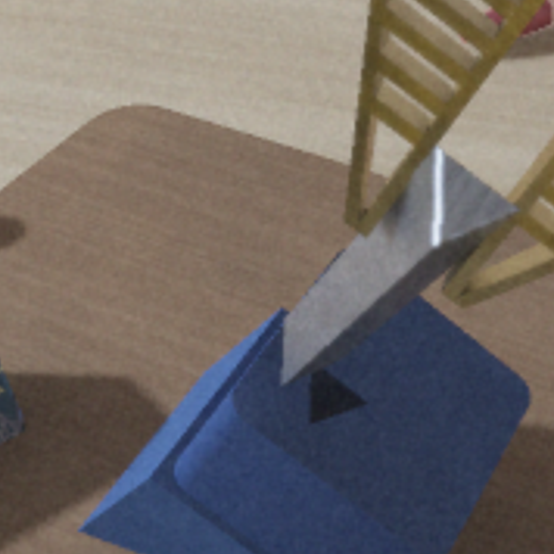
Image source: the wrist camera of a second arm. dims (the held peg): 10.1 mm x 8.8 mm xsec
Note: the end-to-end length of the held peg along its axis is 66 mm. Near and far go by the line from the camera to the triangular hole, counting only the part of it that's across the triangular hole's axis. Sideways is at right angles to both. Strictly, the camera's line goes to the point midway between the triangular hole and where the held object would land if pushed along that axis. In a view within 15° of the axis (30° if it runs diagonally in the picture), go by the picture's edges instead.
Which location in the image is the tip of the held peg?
(302, 355)

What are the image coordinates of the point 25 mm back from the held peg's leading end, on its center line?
(349, 310)

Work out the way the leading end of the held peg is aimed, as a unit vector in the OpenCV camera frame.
[-0.33, 0.16, 0.93]

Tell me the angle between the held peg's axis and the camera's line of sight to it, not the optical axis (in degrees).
19°

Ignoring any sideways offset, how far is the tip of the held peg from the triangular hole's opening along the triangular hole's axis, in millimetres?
3 mm

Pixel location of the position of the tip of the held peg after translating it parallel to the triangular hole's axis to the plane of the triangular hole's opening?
(293, 365)

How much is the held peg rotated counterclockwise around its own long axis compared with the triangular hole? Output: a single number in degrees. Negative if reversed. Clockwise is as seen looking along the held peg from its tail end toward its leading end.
3

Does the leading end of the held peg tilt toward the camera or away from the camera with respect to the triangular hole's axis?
Away

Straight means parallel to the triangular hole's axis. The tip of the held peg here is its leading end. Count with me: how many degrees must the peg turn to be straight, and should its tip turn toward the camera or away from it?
18 degrees, toward the camera.

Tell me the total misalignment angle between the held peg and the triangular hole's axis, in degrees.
18°
